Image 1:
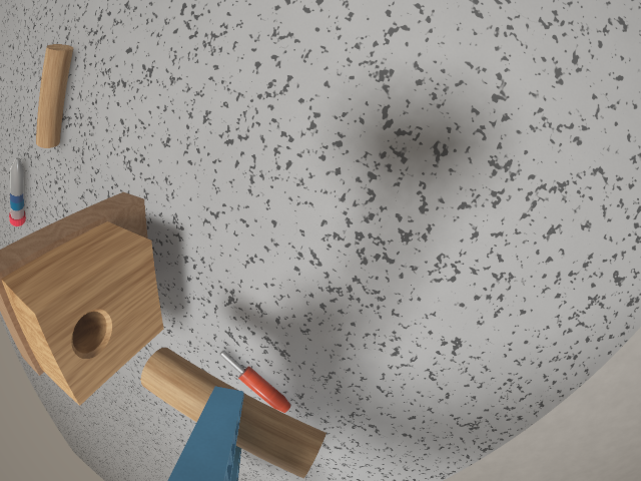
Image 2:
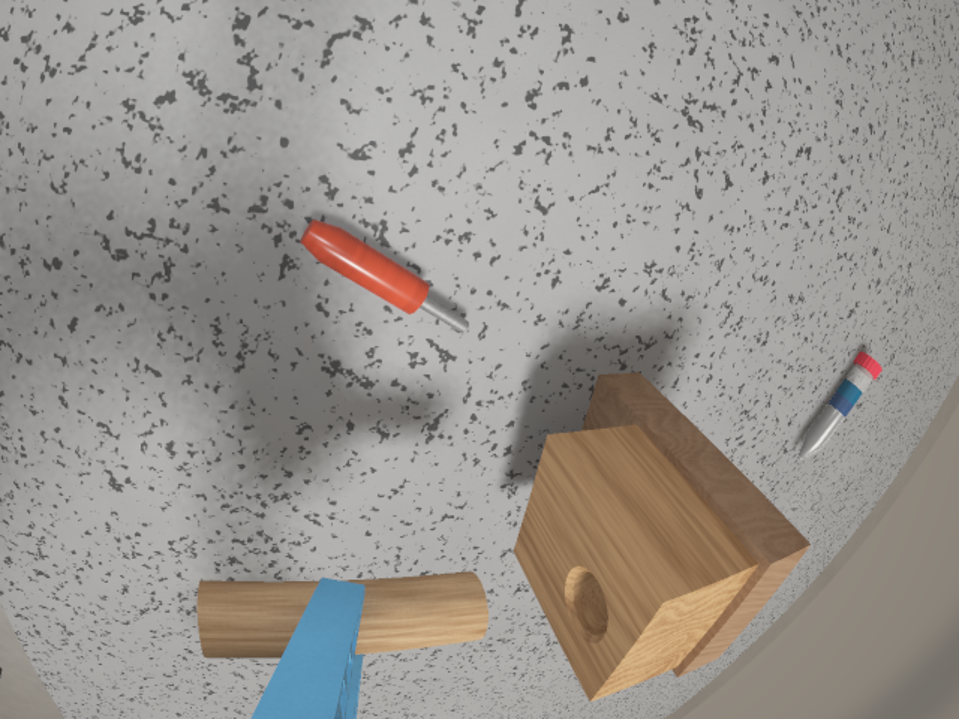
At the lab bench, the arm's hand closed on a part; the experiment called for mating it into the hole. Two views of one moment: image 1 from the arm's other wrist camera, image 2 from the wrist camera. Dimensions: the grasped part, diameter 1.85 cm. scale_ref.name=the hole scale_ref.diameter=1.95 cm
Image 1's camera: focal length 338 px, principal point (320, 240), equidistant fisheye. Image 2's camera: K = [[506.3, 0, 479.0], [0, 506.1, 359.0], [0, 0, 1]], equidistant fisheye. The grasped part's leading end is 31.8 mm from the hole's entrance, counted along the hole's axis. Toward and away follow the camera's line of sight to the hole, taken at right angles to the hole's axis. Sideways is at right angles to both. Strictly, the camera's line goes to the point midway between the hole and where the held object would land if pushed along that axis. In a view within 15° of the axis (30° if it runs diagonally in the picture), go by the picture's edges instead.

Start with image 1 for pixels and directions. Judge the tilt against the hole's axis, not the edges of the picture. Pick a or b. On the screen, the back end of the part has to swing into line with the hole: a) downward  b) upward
b
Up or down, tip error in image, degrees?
Up 2.9°
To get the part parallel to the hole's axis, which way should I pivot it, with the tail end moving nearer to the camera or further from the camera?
Nearer
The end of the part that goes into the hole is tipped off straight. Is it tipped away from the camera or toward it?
toward
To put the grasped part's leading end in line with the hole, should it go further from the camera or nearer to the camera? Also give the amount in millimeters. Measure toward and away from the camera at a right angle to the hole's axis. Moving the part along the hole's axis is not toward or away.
Nearer, 6 mm
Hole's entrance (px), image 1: (92, 334)
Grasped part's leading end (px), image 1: (156, 367)
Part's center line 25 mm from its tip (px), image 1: (209, 401)
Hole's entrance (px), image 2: (585, 605)
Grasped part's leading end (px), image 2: (473, 605)
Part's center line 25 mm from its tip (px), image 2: (377, 615)
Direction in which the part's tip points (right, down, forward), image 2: [0.92, 0.06, 0.40]
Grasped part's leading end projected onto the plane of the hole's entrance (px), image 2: (579, 581)
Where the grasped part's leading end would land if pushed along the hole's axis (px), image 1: (104, 333)
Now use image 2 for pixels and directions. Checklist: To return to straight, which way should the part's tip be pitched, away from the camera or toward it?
The tip should be pitched 5.3° toward the camera.
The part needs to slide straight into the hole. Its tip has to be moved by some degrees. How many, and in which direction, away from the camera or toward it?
5.3 degrees, toward the camera.
